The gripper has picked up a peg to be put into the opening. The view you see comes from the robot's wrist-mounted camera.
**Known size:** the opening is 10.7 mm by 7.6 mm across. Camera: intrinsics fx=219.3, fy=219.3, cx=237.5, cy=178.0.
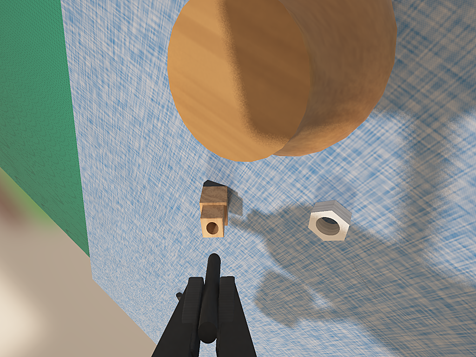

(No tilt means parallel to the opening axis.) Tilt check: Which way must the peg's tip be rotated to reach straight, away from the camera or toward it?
The tip must be rotated 18° toward the camera.

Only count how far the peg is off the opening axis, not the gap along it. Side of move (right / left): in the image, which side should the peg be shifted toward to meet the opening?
Left

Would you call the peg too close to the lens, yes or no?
No

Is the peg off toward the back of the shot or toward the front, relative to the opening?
Toward the back
